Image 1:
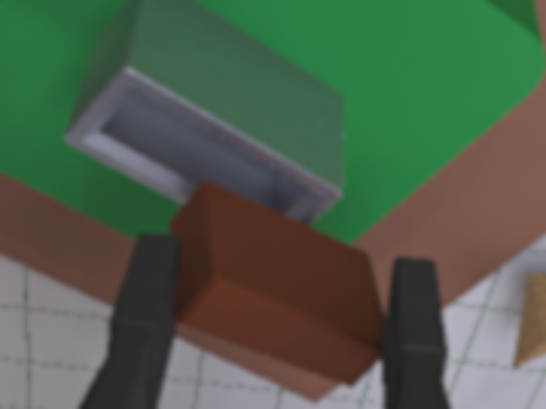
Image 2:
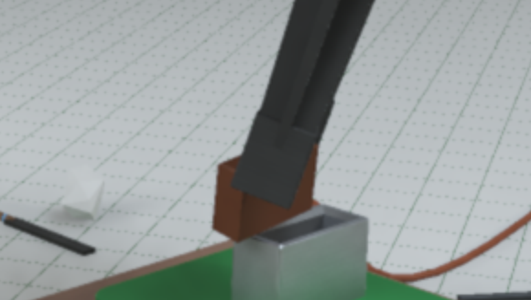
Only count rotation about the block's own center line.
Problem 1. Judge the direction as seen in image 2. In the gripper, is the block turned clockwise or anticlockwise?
clockwise
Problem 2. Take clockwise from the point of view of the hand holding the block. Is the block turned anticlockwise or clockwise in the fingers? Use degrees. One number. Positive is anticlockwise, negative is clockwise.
-31
